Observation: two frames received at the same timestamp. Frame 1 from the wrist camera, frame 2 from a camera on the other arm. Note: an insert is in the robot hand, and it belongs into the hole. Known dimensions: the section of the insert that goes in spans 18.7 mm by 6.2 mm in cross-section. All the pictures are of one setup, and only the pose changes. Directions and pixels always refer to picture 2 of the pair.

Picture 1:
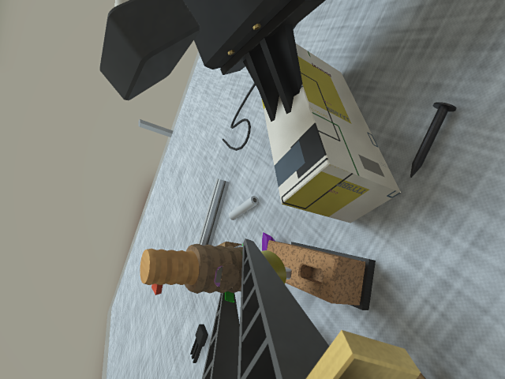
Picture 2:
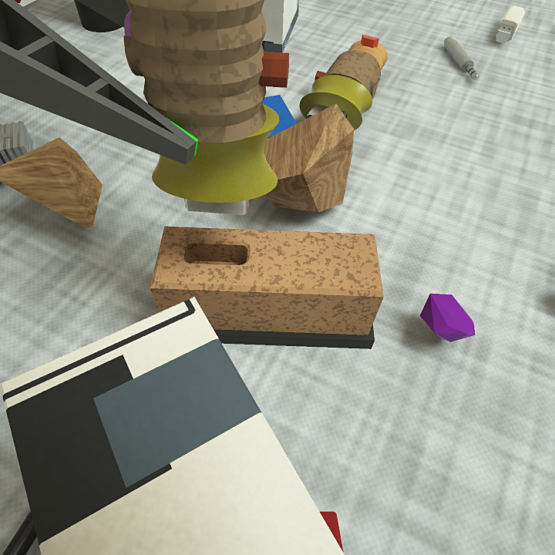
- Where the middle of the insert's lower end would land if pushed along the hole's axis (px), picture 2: (222, 251)

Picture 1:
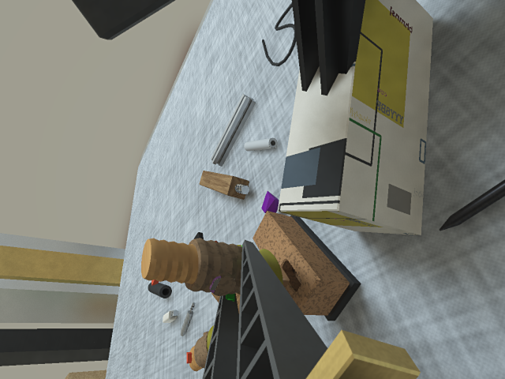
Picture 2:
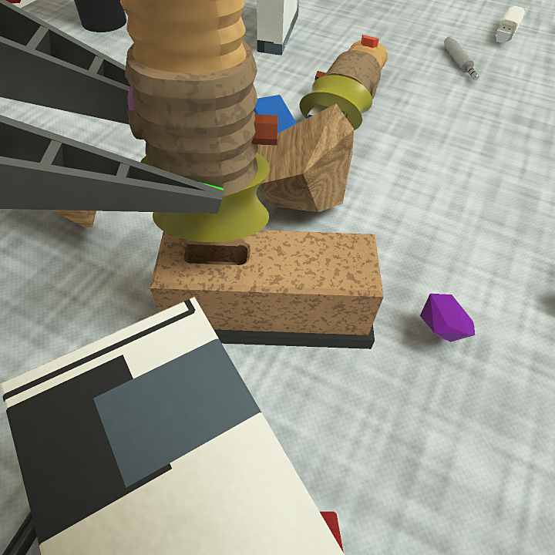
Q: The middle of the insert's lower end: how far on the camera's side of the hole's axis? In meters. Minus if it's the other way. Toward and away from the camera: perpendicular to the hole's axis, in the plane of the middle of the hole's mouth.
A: 0.0000
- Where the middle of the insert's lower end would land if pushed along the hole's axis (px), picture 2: (215, 252)
